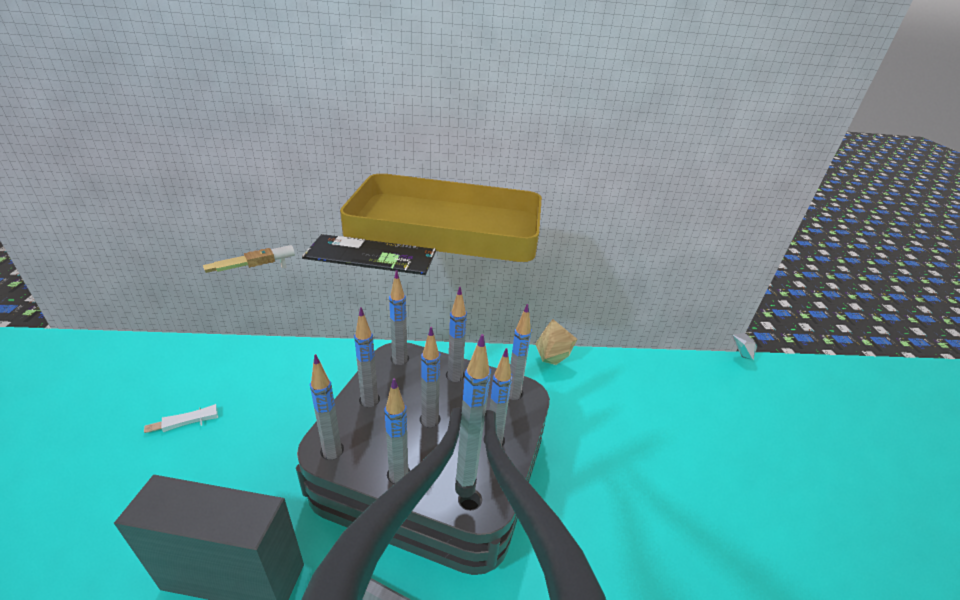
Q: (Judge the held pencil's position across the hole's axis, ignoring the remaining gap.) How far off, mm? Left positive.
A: 3 mm
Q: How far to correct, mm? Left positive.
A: -3 mm
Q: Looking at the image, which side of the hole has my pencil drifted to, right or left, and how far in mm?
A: Left, 3 mm
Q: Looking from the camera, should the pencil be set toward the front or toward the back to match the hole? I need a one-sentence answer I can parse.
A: It should be set toward the back.
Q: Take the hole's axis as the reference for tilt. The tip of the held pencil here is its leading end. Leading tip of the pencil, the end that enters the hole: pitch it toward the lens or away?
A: Toward the lens
